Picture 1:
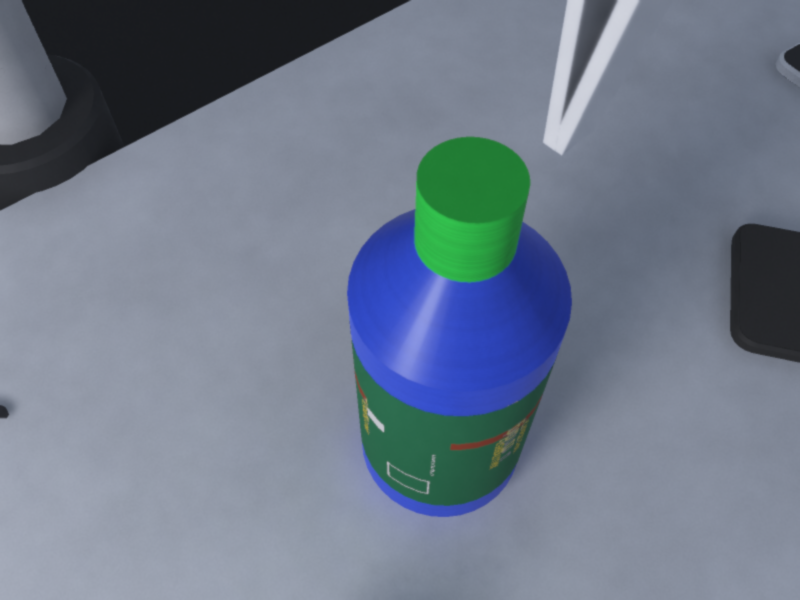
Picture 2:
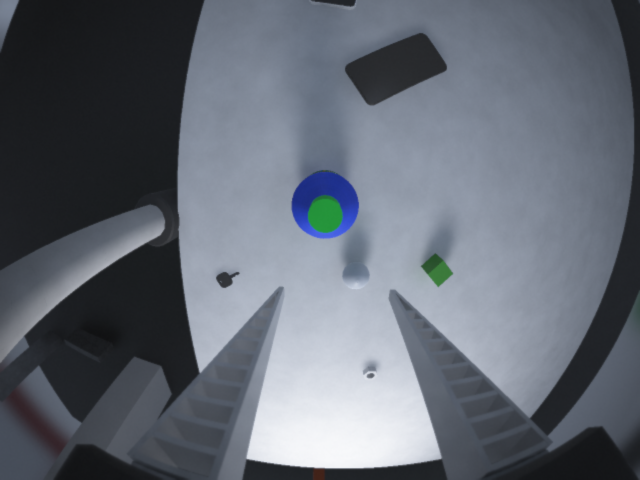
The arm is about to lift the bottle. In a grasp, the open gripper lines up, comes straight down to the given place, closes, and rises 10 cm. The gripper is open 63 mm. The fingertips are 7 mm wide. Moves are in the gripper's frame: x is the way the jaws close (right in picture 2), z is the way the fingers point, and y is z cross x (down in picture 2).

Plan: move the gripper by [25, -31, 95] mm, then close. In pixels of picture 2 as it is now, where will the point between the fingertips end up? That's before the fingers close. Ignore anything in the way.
[361, 212]

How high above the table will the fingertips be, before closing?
140 mm

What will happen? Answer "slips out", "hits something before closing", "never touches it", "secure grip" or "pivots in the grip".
hits something before closing
